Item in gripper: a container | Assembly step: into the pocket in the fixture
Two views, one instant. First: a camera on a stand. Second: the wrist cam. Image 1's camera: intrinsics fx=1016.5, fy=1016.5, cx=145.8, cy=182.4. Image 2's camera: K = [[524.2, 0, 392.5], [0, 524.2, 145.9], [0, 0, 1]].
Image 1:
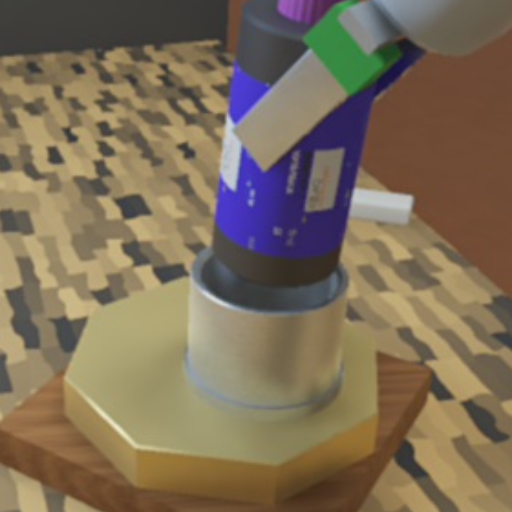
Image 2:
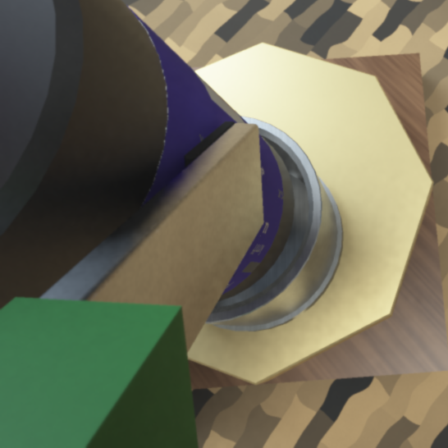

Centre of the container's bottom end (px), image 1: [274, 252]
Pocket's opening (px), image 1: [269, 271]
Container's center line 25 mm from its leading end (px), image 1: [281, 208]
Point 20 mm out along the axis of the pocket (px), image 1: [271, 235]
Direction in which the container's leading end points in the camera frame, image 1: [-0.08, 0.87, 0.49]
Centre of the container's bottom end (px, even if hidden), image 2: [205, 209]
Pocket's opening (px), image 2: [216, 211]
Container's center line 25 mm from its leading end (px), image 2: [173, 198]
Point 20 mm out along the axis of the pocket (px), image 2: [196, 197]
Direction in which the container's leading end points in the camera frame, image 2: [0.03, 0.25, 0.97]
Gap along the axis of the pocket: 11 mm
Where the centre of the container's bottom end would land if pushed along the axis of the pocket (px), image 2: [216, 216]
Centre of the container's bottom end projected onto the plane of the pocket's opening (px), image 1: [273, 272]

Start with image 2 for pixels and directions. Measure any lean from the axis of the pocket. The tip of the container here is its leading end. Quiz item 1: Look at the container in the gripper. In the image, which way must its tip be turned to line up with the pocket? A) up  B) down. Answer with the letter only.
B

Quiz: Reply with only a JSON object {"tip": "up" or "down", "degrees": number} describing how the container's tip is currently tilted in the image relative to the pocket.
{"tip": "up", "degrees": 6}

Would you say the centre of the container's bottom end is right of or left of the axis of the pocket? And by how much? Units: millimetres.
0 mm

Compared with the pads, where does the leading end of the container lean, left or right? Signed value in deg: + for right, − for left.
1

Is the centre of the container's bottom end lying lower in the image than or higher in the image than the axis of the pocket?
Lower

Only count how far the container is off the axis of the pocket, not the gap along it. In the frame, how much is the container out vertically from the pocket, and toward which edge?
2 mm, toward the bottom edge

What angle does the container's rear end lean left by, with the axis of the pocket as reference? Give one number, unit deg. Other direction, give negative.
1

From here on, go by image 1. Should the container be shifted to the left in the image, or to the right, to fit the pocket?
It should be shifted to the left.

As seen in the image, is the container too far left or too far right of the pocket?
Too far right
